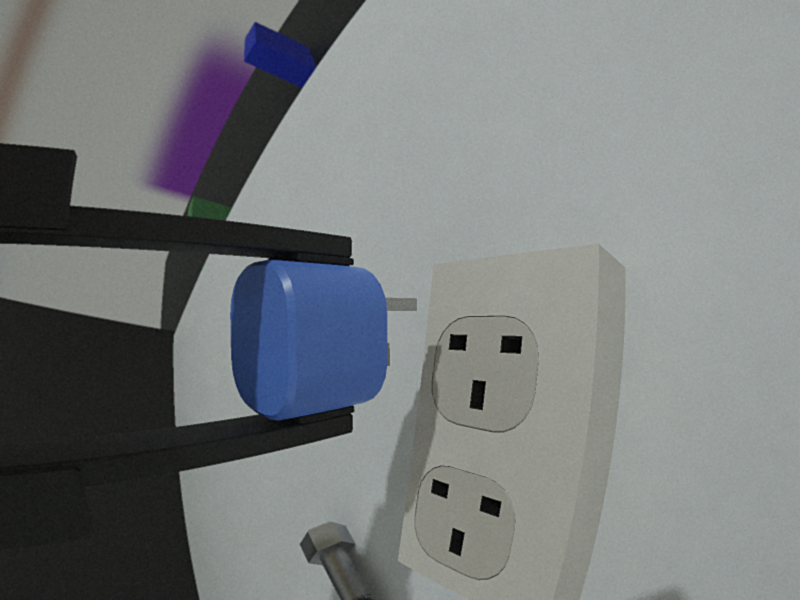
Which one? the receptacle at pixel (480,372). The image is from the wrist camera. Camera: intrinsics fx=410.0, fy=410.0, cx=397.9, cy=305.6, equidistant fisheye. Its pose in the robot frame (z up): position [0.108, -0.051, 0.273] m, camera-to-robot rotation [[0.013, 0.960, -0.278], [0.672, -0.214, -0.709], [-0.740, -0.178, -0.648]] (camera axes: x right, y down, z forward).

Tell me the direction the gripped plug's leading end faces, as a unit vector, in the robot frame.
[-0.20, -0.06, -0.98]
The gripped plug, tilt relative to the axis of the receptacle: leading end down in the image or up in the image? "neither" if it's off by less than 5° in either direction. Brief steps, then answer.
Leading end at [386, 332]
30 mm back along its center line: [315, 336]
If it were straight, that would be at [311, 318]
The difference has a component of 17.5 px down in the image
At about 3.35 px/mm, that's 17.5 / 3.35 = 5.2 mm
Its rear end leans asin(5.2 / 30) = 10° that way, so its leading end points up in the image
=> up
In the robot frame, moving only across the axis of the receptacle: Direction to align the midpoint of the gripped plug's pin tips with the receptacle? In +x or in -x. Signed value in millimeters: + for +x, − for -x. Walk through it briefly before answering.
Move down in the image ≈ 8.7 mm, along [0.97, -0.24, 0.00]
Move away from the camera ≈ -28.0 mm, along [-0.24, -0.97, 0.00]
x: 8.7 × 0.97 + -28.0 × -0.24 = 15.2 mm
=> 15.2
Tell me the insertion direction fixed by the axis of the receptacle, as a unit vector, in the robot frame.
[0.00, 0.00, -1.00]
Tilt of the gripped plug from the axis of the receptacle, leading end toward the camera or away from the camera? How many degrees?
away, 6°
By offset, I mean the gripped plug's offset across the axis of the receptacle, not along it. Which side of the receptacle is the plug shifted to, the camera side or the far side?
The far side, 28.0 mm.
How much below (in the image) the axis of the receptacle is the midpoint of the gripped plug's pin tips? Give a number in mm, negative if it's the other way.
-8.7
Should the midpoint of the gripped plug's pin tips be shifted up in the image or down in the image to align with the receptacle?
down
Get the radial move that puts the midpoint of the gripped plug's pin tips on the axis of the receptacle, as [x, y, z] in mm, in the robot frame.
[15.3, 25.1, 0.0]
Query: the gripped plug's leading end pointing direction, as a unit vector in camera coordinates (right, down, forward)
[0.68, 0.00, 0.73]
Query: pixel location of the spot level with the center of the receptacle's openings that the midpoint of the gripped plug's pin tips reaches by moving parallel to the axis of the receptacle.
[424, 338]
